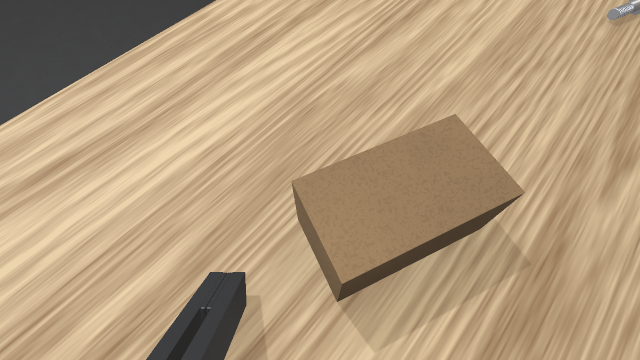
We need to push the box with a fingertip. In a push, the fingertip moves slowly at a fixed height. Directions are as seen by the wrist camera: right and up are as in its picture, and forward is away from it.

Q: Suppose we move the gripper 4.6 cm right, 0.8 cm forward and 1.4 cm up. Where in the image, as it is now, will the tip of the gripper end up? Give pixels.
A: [336, 249]

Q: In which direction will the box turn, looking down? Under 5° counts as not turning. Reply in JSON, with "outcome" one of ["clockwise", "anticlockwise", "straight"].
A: {"outcome": "straight"}
